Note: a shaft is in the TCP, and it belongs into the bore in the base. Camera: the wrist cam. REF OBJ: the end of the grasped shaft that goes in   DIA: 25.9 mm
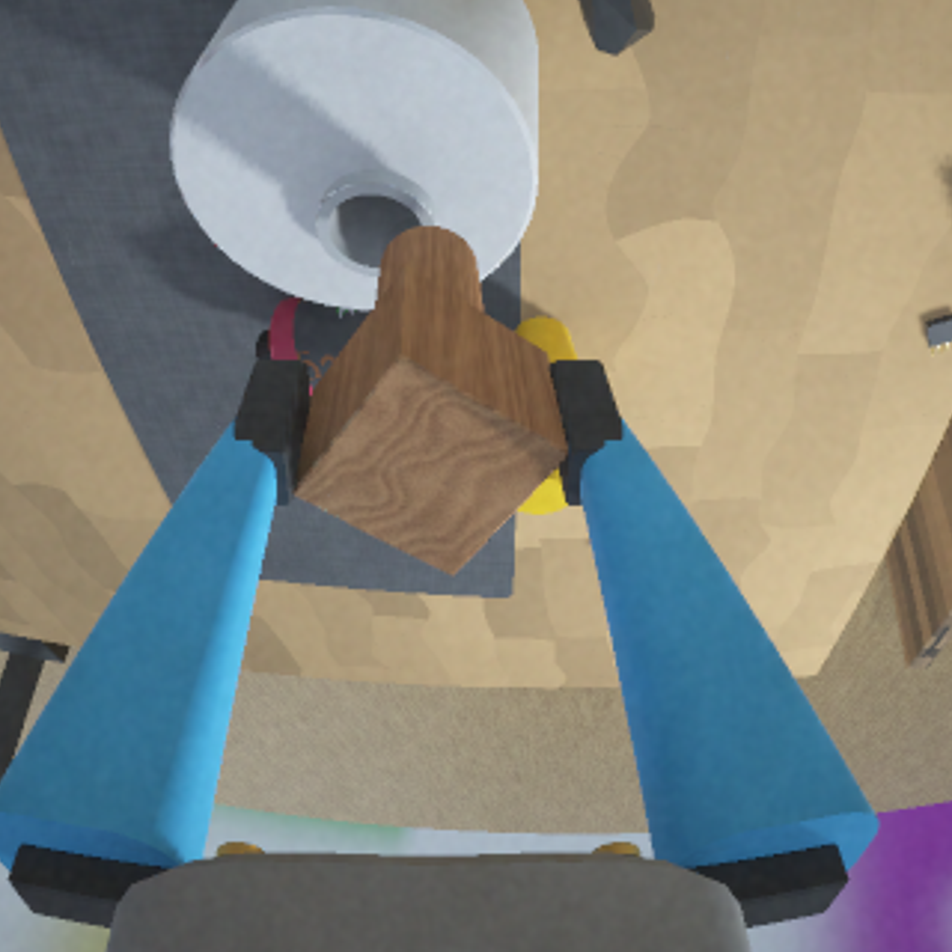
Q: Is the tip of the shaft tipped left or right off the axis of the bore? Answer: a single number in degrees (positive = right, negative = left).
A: -3
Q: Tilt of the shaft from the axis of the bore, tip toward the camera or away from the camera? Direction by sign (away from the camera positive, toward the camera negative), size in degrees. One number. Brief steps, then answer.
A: Tip at (428, 268)
50 mm back along its center line: (428, 363)
If it were straight, that would be at (405, 417)
The difference has a component of 47.2 px toward the camera
At about 2.85 px/mm, that's 47.2 / 2.85 = 16.6 mm
Its back end leans asin(16.6 / 50) = 19° that way, so its tip points away from the camera
Answer: +19
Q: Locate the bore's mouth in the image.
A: (375, 232)
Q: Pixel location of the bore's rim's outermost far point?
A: (370, 267)
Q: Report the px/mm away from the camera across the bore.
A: 2.7
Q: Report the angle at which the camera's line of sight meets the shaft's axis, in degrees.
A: 24°
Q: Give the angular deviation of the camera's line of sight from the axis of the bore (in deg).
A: 41°
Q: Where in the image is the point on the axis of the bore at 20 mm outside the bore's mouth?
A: (364, 283)
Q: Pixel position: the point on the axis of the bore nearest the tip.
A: (370, 257)
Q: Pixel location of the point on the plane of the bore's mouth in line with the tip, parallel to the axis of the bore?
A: (432, 243)
